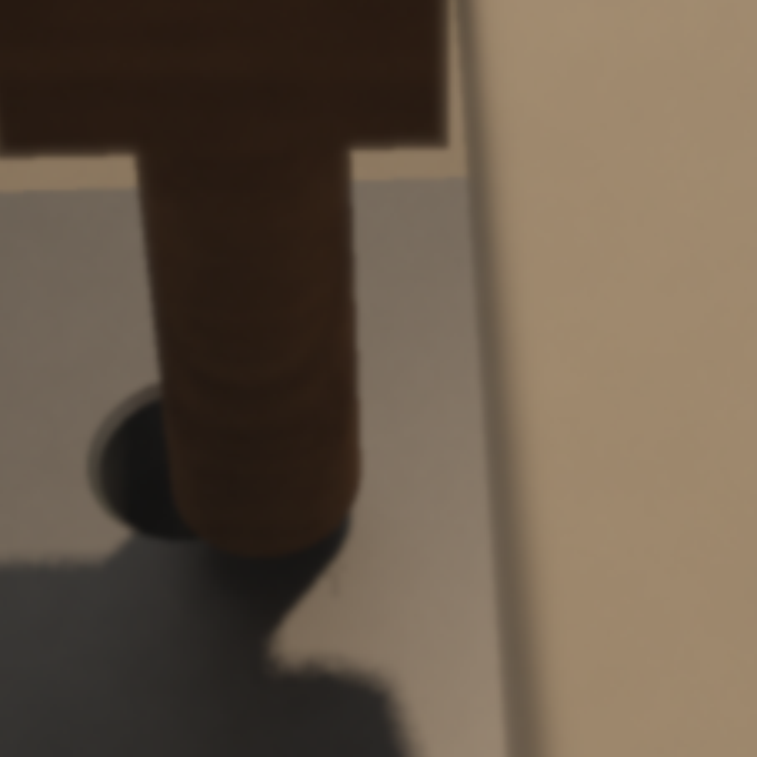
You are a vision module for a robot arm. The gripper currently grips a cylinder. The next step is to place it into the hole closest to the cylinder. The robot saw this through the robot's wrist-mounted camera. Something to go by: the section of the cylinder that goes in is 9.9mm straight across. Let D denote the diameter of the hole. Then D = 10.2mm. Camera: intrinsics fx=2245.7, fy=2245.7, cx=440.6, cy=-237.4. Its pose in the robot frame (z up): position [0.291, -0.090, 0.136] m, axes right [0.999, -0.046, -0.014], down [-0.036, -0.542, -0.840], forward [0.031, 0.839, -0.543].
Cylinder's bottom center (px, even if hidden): [268, 489]
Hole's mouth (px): [191, 454]
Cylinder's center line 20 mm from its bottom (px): [248, 227]
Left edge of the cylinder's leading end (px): [197, 498]
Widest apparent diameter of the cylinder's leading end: 142 px
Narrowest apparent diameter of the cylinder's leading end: 118 px
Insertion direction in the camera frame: [0.01, 0.84, 0.54]
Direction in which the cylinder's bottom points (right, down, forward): [0.00, 0.81, 0.58]
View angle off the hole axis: 40°
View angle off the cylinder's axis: 37°
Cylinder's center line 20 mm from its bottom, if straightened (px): [244, 212]
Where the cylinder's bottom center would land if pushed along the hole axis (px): [269, 506]

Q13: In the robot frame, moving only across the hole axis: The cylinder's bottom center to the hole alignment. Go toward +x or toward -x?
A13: -x

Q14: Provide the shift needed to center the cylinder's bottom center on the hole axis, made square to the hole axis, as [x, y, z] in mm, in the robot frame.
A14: [-4.3, 3.7, 0.0]

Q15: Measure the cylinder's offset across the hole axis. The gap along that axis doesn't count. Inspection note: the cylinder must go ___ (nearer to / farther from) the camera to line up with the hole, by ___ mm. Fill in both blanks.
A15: Farther from, 4 mm

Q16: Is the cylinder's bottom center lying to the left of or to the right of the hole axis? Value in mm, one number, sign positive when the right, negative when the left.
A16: 4

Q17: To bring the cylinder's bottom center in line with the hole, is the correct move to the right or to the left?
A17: Left

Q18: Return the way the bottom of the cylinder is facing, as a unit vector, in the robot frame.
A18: [-0.01, 0.05, -1.00]

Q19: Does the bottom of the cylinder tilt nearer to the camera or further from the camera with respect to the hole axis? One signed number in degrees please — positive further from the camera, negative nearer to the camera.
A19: 3

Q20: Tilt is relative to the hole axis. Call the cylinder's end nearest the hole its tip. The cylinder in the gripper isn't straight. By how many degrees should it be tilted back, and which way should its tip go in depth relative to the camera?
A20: 3°, tip toward the camera

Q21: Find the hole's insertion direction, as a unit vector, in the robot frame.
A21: [0.00, 0.00, -1.00]
